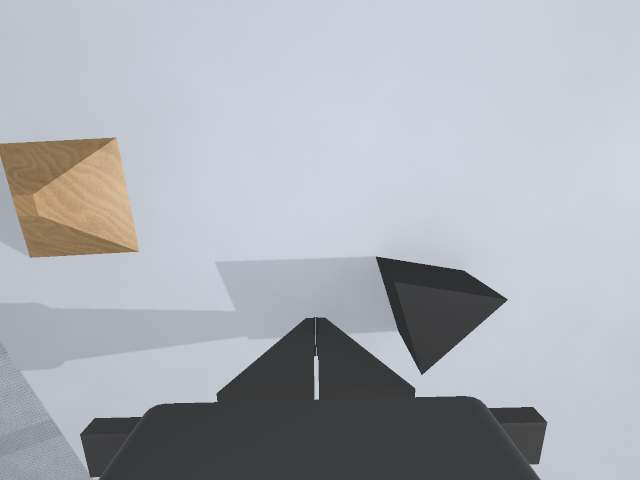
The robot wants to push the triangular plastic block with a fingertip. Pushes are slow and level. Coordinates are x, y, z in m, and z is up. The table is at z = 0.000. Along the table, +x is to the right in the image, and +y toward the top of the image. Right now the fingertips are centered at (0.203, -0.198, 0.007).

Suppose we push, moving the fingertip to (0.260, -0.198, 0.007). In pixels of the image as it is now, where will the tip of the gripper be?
(436, 324)

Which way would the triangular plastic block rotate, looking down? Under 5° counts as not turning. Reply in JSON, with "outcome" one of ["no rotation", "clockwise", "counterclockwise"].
{"outcome": "counterclockwise"}

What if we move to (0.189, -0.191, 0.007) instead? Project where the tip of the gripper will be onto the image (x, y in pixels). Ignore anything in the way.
(285, 313)
